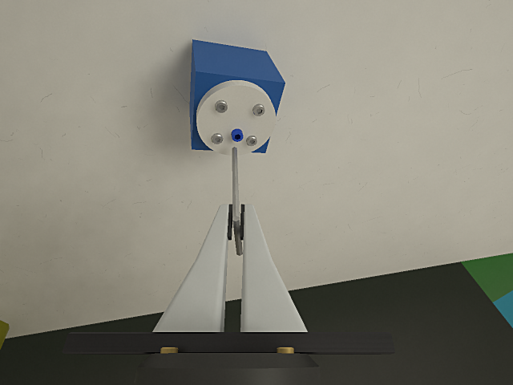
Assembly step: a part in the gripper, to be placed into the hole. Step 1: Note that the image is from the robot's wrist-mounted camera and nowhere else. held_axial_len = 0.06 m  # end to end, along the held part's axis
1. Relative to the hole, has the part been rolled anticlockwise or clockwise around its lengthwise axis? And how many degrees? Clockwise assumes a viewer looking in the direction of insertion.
Hard to tell from this view: probably between 4 degrees clockwise and 45 degrees anticlockwise. I'd look again from closer, or from another side.
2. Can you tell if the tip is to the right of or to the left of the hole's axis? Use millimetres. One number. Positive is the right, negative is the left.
-3.3
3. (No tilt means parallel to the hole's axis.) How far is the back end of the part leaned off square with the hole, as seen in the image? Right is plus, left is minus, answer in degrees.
-6°
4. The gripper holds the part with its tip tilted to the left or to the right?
The tip is tilted to the right.
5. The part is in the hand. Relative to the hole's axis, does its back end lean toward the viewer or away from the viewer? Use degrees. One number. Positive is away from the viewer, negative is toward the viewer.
-8
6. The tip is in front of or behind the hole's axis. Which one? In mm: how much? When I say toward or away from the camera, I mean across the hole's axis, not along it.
Behind, 6.4 mm
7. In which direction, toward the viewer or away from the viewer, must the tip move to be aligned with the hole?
Toward
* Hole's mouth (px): (237, 136)
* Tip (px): (234, 149)
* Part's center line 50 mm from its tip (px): (235, 207)
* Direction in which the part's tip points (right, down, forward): [-0.07, -0.63, 0.77]
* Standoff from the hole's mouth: 1.7 mm
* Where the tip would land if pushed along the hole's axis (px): (234, 147)
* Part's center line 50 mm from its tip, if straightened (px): (249, 216)
